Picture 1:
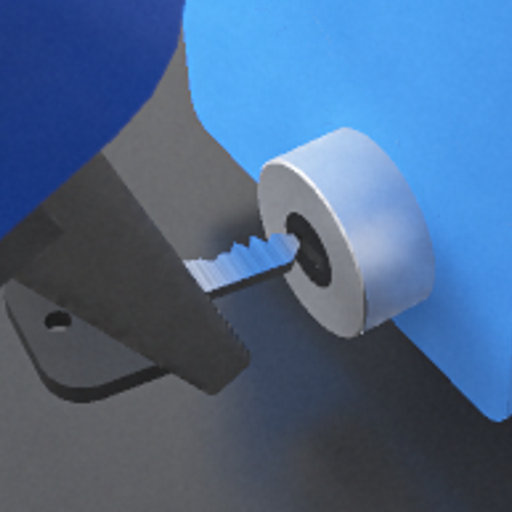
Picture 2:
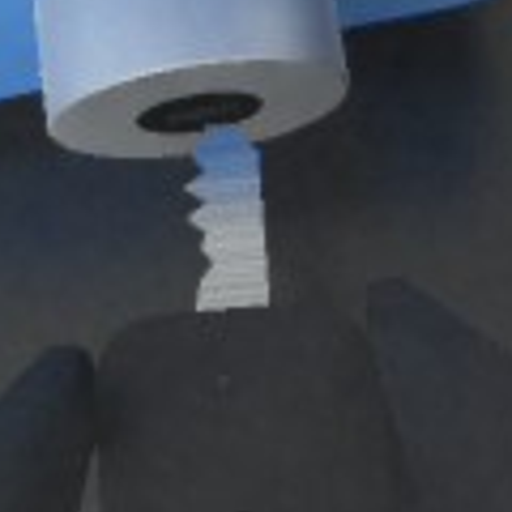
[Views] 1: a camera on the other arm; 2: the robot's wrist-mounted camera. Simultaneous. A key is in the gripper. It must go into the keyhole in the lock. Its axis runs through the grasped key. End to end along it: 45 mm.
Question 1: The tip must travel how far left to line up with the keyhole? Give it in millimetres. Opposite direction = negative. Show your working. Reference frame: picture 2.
Tip at (218, 129), keyhole at (199, 113)
Gap along the axis ≈ 3.7 mm
Pushed straight in, it lands at (213, 94)
Its miss has a component of 16.1 px right
Scale that way ≈ 9.82 px/mm
Offset = 16.1 / 9.82 = 1.6 mm
So: 1.6

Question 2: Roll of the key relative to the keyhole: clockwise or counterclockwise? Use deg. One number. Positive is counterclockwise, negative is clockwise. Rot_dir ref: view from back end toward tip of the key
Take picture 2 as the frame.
-5

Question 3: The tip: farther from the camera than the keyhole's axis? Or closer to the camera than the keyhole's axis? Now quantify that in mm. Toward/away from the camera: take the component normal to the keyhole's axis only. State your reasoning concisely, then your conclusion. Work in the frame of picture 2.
Picture 2: tip at (218, 129), keyhole at (199, 113)
Picture 1: tip at (296, 244), keyhole at (308, 250)
Let g be the gap along the axis, d the offset away from picture 2's camera, and s the offset to the right in picture 2
s ≈ 1.6 mm
In picture 2 it looks 1.9 mm out along the axis: 0.96 g + 0.29 d = 1.9
In picture 1 it looks -1.6 mm across the axis (down is positive): 0.54 d + 0.84 s = -1.6
Solving: g = 3.6 mm, d = -5.5 mm
So: 5.5 mm closer

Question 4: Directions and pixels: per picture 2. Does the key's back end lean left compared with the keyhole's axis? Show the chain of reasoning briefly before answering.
Tip at (218, 129)
30 mm back along its center line: (239, 430)
If it were straight, that would be at (265, 430)
The difference has a component of 25.8 px left
At about 10.62 px/mm, that's 25.8 / 10.62 = 2.4 mm
Its back end leans asin(2.4 / 30) = 5° that way, so its tip points right
So: yes

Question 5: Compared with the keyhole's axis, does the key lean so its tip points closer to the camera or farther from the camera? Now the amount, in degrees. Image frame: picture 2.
4° farther

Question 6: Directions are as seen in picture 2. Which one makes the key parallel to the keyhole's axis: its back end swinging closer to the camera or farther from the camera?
farther
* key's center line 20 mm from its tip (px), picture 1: (181, 285)
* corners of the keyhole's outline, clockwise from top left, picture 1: (294, 229), (322, 257), (322, 271), (295, 242)
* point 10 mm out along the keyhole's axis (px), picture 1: (256, 276)
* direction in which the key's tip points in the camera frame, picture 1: [0.87, -0.28, 0.41]
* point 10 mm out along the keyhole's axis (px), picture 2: (213, 206)
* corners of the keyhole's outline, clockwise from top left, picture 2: (158, 117), (235, 101), (239, 109), (165, 124)
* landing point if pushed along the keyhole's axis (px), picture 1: (315, 235)
